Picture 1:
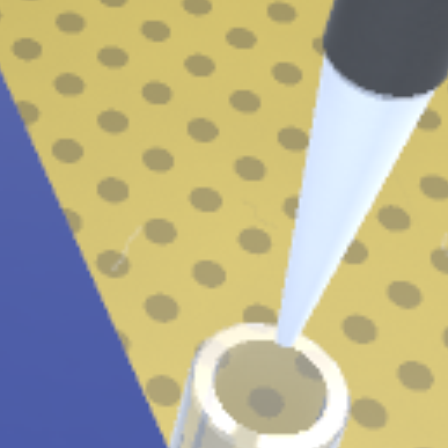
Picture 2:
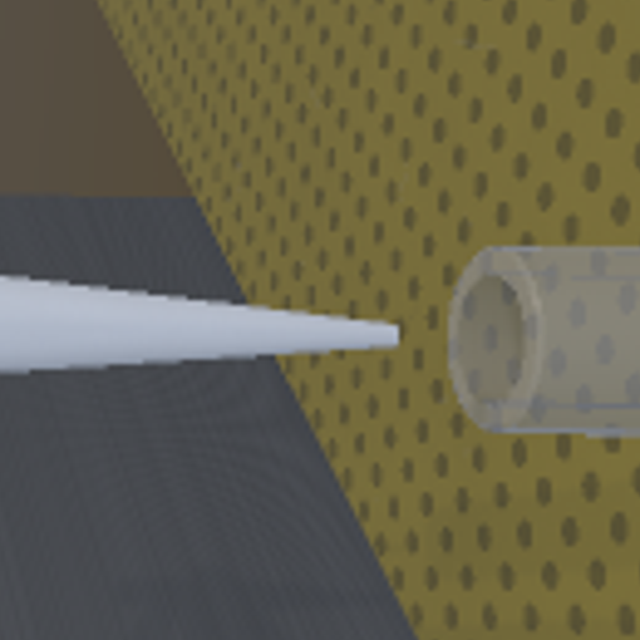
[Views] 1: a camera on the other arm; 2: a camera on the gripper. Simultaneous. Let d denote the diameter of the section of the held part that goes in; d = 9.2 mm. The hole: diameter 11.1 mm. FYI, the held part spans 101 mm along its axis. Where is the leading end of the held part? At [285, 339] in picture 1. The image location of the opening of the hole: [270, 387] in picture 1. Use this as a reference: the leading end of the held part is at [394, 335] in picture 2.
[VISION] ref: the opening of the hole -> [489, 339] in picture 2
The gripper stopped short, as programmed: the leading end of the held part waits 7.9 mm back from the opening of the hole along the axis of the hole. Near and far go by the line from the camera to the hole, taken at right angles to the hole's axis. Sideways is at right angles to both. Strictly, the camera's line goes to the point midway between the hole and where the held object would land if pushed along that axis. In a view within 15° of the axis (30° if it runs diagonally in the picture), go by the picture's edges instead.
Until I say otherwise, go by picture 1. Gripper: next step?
It's lined up and straight, so slide it straight in.
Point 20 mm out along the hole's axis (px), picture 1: [309, 263]
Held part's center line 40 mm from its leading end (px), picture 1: [386, 50]
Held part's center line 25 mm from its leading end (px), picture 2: [96, 326]
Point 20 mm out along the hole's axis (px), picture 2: [248, 334]
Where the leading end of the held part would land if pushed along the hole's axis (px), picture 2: [489, 337]
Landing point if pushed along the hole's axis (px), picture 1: [270, 385]
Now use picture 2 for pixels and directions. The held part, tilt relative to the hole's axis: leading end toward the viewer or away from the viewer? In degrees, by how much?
Away, 1.0°
